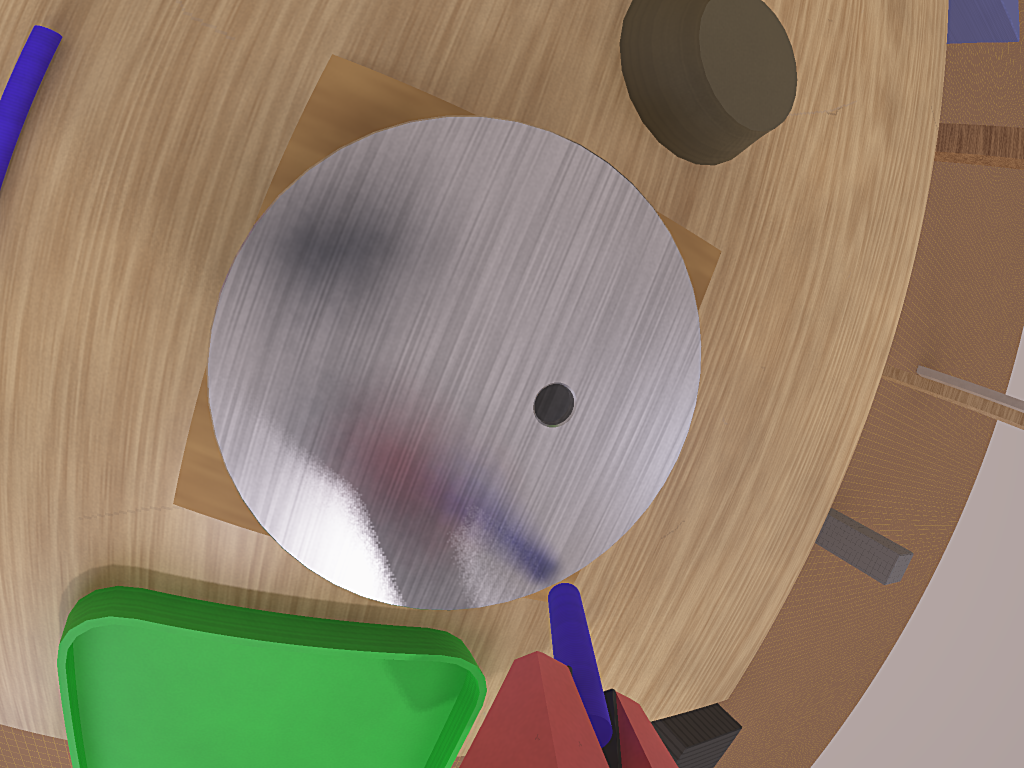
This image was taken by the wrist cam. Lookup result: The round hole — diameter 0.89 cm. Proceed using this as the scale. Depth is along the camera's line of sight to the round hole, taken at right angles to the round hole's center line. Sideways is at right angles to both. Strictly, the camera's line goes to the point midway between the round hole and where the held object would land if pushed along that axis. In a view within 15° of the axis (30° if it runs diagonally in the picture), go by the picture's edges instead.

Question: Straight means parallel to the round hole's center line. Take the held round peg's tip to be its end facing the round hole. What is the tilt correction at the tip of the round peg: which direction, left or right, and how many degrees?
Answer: Left, 7°

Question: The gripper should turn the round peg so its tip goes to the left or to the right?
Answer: So the tip goes to the left.

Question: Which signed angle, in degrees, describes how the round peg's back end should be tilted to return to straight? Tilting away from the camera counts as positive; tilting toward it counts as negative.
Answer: +21°

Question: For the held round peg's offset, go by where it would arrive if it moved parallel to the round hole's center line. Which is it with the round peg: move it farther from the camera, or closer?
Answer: Move it closer to the camera, 37 mm.
